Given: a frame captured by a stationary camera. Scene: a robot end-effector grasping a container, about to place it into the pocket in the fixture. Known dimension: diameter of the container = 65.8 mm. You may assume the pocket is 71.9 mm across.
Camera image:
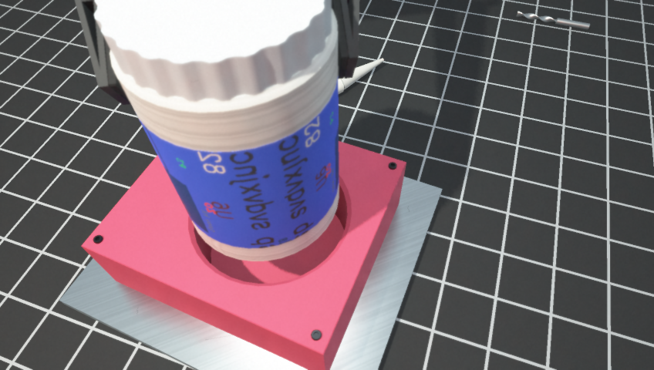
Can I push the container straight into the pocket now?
Yes. It's lined up and straight, so guide it straight in.
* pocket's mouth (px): (270, 209)
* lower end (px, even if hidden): (265, 196)
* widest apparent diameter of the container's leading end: 139 px
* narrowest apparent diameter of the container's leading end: 113 px
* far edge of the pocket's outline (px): (256, 152)
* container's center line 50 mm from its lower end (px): (246, 118)
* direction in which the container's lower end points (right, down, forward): [0.03, 0.58, 0.81]
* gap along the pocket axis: 10.3 mm
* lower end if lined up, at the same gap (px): (267, 197)
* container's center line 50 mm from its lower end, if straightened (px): (246, 118)
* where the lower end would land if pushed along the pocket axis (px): (268, 208)
